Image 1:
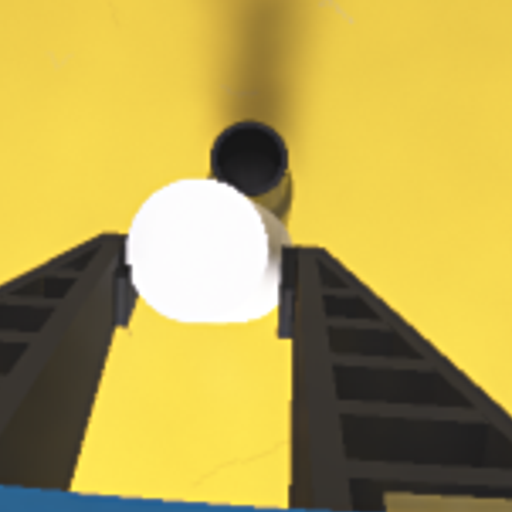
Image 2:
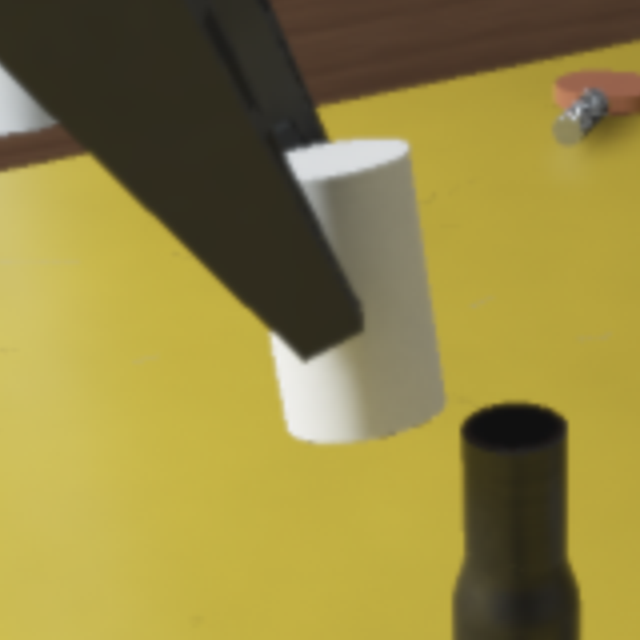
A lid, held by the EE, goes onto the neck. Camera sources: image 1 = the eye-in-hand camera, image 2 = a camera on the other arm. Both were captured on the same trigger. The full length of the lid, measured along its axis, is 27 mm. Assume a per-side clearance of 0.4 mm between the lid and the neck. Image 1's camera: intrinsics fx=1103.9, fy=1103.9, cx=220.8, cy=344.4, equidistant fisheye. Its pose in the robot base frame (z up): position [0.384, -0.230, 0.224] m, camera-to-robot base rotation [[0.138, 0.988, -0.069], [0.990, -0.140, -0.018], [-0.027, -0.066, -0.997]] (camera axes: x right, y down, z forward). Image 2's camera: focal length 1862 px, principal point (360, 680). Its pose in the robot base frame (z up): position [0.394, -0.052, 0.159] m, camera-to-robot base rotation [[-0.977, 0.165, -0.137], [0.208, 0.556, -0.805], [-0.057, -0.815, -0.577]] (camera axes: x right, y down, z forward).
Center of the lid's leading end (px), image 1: (236, 261)
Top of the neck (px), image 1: (249, 158)
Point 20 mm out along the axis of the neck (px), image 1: (248, 122)
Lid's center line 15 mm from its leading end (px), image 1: (216, 255)
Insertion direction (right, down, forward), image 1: [0.03, 0.07, 1.00]
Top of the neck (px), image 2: (514, 426)
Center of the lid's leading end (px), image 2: (367, 415)
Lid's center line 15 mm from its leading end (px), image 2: (344, 279)
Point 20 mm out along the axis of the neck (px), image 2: (512, 250)
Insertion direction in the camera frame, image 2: [0.06, 0.81, 0.58]
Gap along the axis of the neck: 1.7 mm
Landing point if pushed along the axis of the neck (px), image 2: (368, 429)
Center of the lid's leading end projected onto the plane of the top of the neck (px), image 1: (236, 262)
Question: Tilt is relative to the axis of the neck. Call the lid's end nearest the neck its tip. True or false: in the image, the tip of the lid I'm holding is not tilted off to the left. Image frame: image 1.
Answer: True
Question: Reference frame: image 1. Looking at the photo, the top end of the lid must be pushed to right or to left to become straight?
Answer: right
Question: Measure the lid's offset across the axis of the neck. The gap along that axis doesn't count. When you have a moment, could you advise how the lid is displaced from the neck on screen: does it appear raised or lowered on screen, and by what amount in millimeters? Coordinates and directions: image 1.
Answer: Lowered, 15.7 mm
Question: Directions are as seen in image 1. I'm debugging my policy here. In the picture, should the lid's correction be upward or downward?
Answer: Upward
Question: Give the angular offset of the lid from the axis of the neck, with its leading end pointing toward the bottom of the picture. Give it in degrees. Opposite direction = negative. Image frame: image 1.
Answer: -5
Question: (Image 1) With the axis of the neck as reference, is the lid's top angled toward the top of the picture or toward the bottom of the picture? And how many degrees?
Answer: Down, 5°
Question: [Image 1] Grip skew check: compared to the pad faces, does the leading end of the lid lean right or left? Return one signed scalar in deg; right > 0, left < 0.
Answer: 9
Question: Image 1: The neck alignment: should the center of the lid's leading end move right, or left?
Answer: Right
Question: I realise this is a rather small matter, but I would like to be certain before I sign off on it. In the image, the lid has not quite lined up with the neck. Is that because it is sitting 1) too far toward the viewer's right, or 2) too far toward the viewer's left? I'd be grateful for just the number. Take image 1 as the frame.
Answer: 2
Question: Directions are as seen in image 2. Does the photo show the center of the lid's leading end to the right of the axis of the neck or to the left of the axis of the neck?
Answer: Left
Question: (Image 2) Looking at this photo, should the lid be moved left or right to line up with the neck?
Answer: It should be moved right.
